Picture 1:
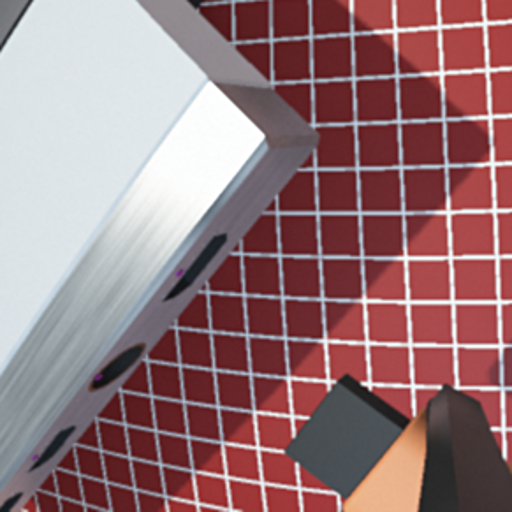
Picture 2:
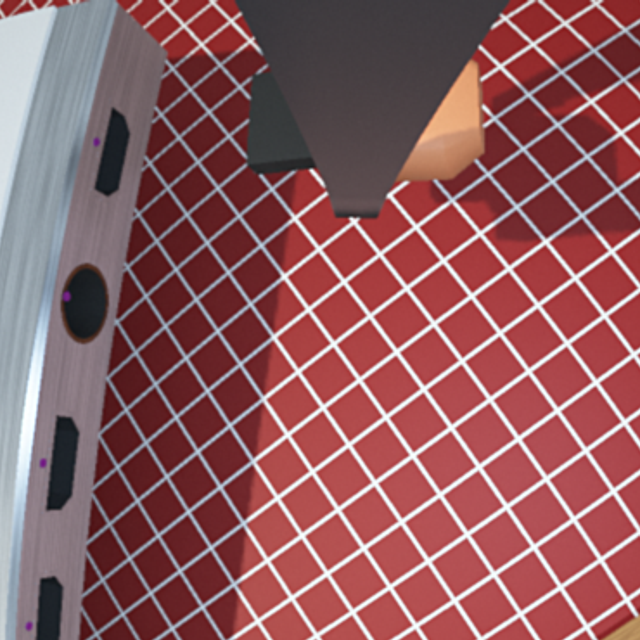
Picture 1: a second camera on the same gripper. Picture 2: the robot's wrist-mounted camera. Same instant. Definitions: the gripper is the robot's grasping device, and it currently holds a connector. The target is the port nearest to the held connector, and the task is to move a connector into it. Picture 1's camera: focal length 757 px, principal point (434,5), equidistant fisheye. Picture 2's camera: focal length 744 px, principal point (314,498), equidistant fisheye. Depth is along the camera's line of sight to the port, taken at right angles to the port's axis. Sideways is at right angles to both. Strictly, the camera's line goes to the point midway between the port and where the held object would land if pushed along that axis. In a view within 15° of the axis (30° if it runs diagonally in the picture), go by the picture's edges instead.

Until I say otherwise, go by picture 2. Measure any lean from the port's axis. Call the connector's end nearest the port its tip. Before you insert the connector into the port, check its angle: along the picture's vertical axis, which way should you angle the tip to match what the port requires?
Up
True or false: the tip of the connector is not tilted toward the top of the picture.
True
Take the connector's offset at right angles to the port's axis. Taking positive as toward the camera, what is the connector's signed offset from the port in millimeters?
+6.7 mm
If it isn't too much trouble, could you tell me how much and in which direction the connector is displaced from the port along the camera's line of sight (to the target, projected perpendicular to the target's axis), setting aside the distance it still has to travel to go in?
6.7 mm toward the camera
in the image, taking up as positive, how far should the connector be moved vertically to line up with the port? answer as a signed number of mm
-3.7 mm
